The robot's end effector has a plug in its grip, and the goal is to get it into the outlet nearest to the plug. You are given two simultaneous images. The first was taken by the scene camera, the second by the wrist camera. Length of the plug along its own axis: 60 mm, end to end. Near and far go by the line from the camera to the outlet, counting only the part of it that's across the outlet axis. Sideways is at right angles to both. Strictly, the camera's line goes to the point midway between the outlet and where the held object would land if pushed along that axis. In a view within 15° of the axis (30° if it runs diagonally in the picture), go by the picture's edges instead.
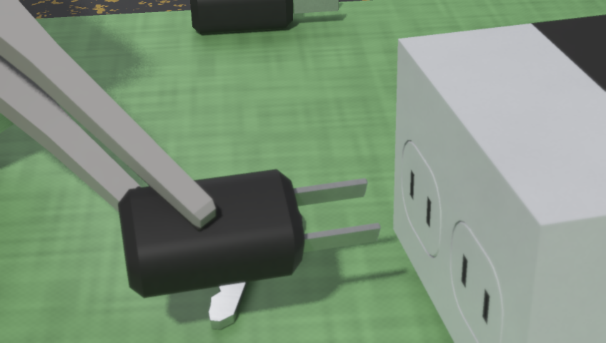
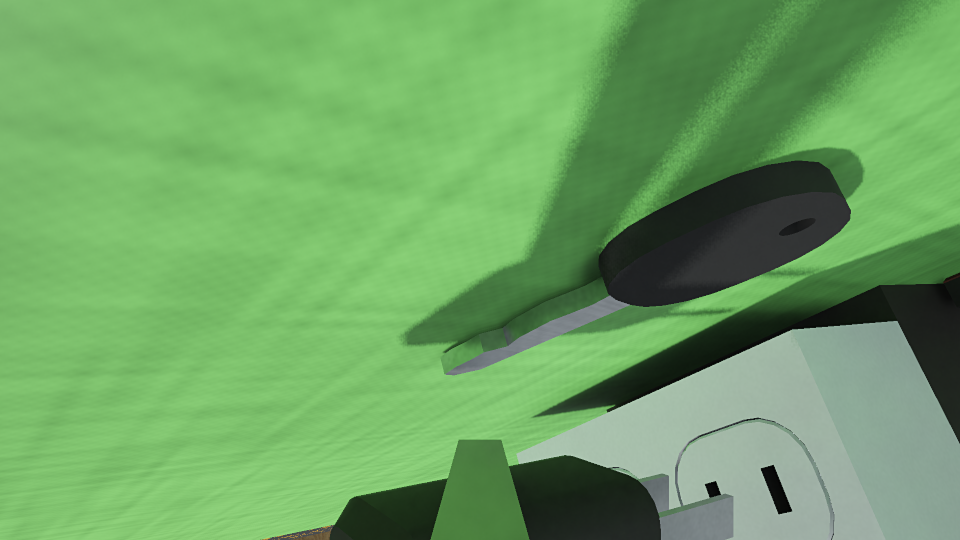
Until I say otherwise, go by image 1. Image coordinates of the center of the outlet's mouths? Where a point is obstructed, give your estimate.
(420, 198)
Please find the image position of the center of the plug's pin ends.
(372, 209)
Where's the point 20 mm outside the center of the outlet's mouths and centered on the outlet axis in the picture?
(340, 209)
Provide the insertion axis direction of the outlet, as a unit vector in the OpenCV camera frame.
[0.98, -0.13, 0.17]
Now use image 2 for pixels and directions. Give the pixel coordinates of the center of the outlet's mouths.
(745, 496)
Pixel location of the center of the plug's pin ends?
(697, 503)
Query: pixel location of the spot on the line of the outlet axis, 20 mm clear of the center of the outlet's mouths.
(667, 520)
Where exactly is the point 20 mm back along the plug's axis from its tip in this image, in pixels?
(608, 528)
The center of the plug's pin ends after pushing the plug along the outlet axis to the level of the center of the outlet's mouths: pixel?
(743, 489)
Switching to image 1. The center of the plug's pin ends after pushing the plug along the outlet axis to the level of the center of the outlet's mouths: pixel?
(420, 202)
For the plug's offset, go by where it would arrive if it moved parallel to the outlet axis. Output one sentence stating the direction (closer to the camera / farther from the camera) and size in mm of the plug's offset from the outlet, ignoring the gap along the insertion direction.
The plug is 0.7 mm farther from the camera.
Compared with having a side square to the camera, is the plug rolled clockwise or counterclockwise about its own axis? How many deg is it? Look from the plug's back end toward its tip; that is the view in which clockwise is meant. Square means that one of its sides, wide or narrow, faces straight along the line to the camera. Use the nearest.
Counterclockwise, 29 degrees
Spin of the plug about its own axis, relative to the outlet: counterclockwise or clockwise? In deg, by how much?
Clockwise, 26 degrees
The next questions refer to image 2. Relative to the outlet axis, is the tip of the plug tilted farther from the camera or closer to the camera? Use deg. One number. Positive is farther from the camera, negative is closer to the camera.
0
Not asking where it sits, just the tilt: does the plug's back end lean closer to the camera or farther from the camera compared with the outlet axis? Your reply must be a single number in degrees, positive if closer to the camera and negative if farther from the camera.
0
